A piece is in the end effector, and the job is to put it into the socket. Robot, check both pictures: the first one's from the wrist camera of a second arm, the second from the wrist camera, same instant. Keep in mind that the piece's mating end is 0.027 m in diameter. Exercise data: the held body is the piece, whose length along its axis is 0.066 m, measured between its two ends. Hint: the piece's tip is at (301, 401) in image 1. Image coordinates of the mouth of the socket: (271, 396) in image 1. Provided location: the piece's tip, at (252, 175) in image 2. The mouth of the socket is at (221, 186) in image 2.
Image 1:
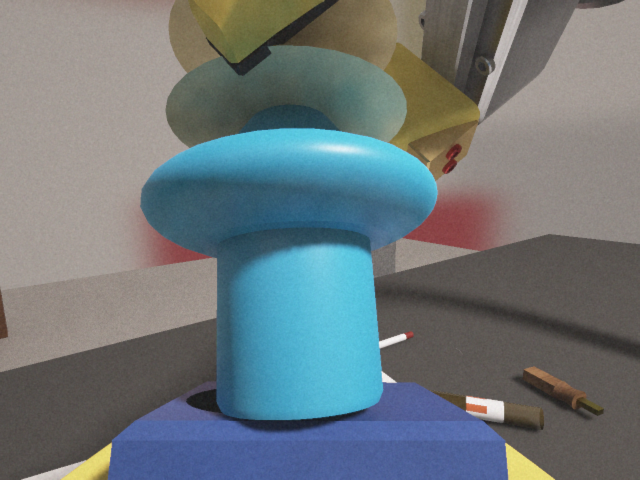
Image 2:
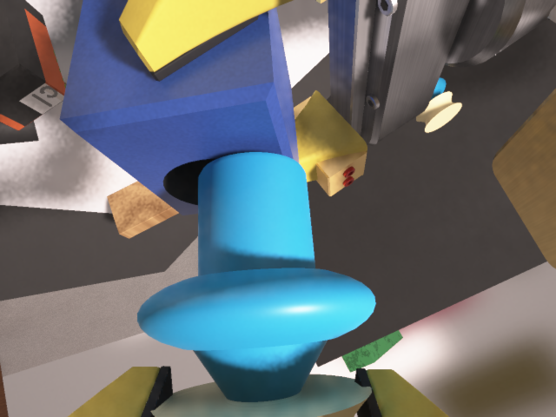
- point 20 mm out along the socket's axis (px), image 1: (275, 290)
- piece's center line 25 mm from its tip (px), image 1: (294, 252)
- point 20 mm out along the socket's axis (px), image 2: (222, 257)
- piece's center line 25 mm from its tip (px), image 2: (257, 274)
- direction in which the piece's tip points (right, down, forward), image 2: [-0.07, -0.95, 0.30]
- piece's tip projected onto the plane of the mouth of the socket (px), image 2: (252, 172)
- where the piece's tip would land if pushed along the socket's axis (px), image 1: (301, 407)
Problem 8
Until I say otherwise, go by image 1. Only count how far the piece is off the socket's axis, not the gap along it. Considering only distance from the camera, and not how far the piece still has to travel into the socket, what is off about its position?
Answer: It is too close to the camera
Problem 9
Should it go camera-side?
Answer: No.
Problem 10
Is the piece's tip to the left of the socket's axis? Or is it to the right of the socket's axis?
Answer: right
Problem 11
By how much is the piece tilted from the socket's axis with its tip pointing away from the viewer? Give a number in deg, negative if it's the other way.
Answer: -0.9
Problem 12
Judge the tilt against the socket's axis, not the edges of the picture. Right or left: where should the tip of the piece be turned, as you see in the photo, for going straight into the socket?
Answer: left
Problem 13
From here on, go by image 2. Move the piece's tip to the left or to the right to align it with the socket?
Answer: left
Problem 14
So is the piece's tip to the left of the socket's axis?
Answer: no
